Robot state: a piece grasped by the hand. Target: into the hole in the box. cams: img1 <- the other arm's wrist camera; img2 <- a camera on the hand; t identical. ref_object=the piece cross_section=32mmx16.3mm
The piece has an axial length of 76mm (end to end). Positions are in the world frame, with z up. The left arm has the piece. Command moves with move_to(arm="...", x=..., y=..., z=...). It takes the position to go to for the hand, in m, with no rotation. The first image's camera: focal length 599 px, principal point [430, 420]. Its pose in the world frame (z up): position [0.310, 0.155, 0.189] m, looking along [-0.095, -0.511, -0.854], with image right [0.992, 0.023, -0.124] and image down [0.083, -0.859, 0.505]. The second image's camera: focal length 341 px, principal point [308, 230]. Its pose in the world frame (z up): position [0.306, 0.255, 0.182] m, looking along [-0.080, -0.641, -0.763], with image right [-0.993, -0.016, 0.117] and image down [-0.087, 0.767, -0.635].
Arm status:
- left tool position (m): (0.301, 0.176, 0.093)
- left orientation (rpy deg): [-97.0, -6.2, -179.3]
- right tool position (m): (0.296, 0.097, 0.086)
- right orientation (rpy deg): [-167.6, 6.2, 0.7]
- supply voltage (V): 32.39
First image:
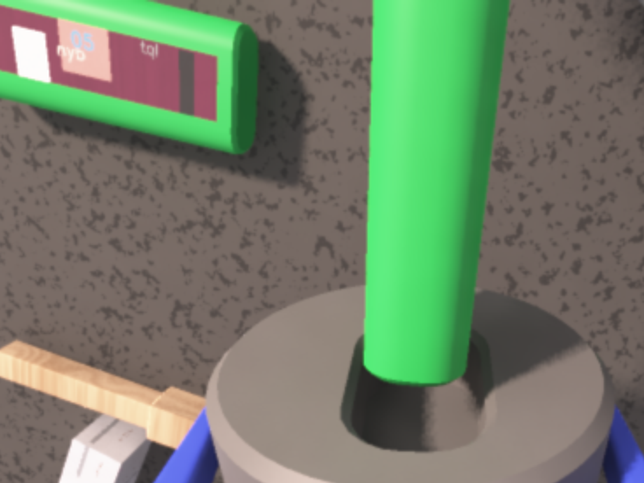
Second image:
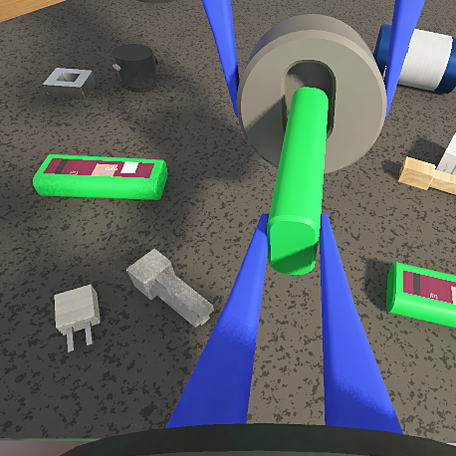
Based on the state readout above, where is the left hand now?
(0.301, 0.176, 0.093)

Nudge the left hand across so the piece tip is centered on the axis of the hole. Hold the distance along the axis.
move_to(arm="left", x=0.302, y=0.175, z=0.098)

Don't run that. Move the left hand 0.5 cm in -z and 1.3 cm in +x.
move_to(arm="left", x=0.314, y=0.176, z=0.088)
